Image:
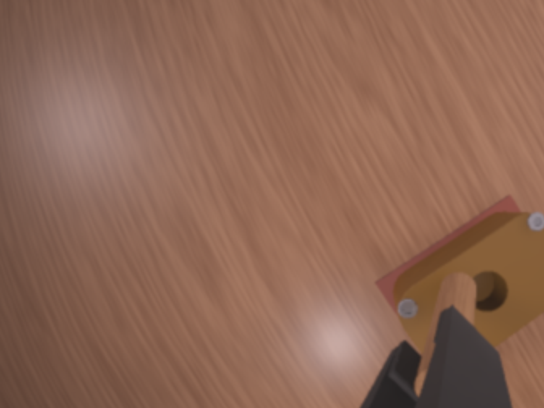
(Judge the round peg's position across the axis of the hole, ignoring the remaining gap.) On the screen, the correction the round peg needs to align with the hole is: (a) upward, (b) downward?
(b) downward
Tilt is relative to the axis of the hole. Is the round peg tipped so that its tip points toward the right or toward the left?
Its tip points toward the right.
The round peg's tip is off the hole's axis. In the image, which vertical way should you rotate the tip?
Down
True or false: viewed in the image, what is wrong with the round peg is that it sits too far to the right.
False
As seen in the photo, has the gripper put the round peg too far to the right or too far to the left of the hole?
It has put it too far to the left.
